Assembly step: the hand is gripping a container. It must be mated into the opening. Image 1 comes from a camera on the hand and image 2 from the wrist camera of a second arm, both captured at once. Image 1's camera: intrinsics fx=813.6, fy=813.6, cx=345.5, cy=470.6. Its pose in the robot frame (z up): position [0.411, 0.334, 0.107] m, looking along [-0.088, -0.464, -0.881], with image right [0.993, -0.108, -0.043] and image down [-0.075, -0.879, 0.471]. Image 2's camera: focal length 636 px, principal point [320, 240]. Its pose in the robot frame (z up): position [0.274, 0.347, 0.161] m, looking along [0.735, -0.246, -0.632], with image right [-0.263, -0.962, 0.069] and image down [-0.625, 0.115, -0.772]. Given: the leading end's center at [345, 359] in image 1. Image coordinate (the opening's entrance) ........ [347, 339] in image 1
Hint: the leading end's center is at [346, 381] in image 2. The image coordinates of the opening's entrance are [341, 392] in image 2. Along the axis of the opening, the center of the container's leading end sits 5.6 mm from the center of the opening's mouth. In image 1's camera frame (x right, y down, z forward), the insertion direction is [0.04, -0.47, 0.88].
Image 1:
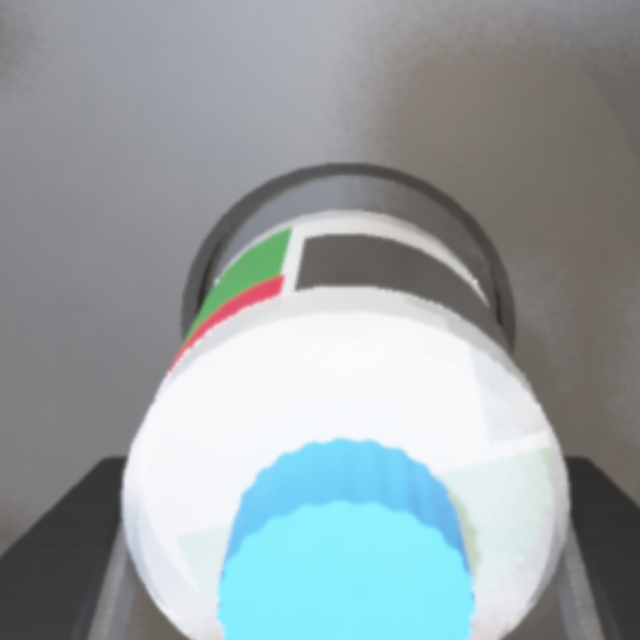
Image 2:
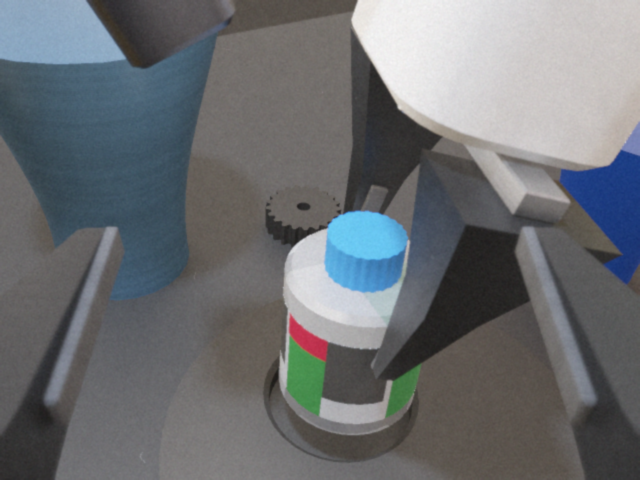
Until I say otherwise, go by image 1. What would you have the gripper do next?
Tilt the container's rear end 2 degrees to the left, pivoting on its leading end. Then guide it straight in.
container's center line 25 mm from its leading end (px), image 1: [345, 427]
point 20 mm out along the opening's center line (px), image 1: [341, 386]
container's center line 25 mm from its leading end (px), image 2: [353, 329]
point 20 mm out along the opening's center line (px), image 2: [346, 354]
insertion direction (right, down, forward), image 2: [-0.07, 0.77, 0.63]
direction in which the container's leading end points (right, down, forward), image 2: [-0.07, 0.80, 0.60]
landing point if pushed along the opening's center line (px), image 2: [344, 391]
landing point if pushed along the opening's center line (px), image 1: [347, 347]

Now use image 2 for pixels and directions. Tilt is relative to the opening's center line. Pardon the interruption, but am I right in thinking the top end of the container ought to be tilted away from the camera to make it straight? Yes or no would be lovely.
No

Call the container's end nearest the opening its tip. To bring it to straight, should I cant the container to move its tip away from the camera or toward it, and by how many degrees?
Tip away from the camera, 2°
